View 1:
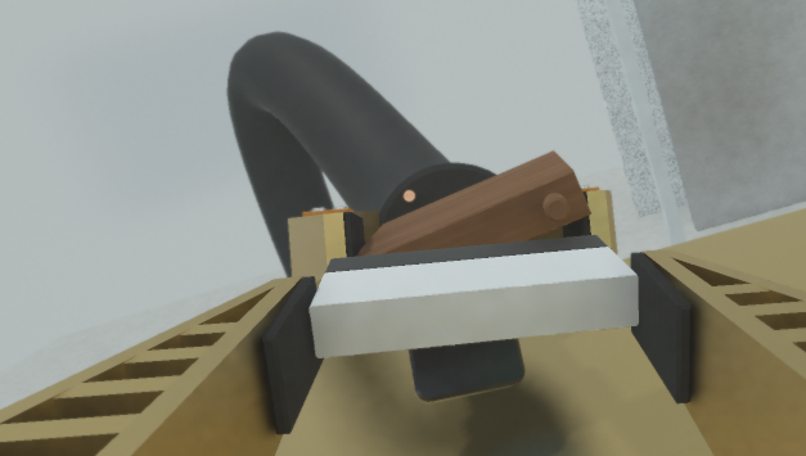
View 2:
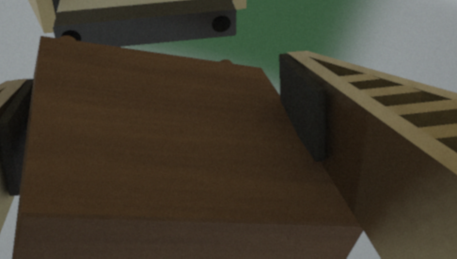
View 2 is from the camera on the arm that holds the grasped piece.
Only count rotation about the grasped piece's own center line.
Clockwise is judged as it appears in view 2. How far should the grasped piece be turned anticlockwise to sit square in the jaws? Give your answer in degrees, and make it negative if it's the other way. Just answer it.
+20
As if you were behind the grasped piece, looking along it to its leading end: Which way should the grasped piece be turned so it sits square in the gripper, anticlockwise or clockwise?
Anticlockwise
